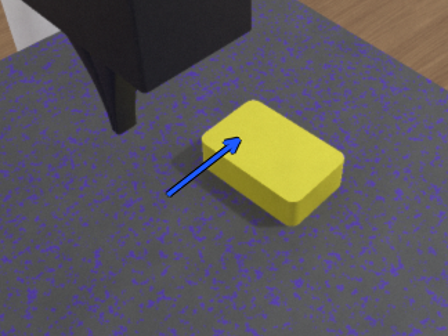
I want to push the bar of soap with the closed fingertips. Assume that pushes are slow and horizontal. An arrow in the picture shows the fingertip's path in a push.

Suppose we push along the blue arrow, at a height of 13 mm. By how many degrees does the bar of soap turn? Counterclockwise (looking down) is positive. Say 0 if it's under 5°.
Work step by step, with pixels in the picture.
The push goes from (169, 193) to (237, 140).
In the picture, it goes mostly right.
The center of mass is at (271, 160).
The push's line passes above the center of mass.
Pushing right, above the center of mass, turns it clockwise.
Answer: -28
